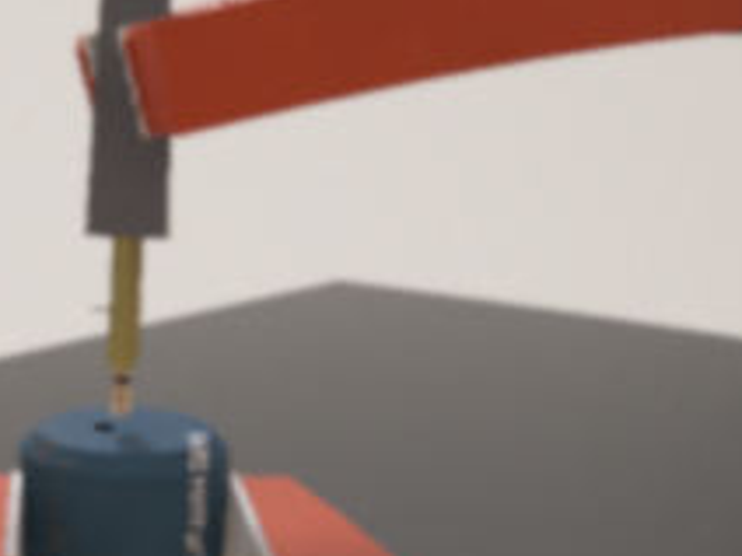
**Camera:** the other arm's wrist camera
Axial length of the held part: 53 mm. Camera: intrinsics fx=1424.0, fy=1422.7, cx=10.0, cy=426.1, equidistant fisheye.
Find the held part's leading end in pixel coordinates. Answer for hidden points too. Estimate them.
(120, 412)
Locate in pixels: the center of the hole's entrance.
(104, 427)
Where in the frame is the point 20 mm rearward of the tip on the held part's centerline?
(127, 248)
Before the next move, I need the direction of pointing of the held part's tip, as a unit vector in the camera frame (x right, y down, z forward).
[-0.03, 0.98, 0.20]
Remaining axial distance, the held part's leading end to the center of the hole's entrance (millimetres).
2.2 mm
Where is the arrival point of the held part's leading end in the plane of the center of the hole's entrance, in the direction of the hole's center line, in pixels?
(120, 429)
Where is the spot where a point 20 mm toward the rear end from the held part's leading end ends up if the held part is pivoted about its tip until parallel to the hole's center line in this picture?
(124, 249)
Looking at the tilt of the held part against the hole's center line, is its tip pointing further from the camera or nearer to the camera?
Nearer
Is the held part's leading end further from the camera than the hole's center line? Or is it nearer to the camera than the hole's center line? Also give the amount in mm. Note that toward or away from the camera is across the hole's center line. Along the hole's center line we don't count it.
0.9 mm nearer
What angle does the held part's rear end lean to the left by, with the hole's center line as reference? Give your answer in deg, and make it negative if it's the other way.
-1
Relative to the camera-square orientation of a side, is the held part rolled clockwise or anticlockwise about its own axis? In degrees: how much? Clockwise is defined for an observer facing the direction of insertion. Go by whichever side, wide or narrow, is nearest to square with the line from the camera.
Unclear from this view: probably between 40 deg clockwise and 16 deg anticlockwise. A closer look or another angle would help.
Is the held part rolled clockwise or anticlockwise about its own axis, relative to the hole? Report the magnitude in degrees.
Hard to tell from this view: somewhere between 41 deg clockwise and 16 deg anticlockwise. A closer look or another angle would help.
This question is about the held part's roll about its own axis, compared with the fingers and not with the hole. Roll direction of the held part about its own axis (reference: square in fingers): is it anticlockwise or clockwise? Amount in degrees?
Can't tell exactly from this view: probably between 50 deg clockwise and 6 deg anticlockwise. A closer look or another angle would help.
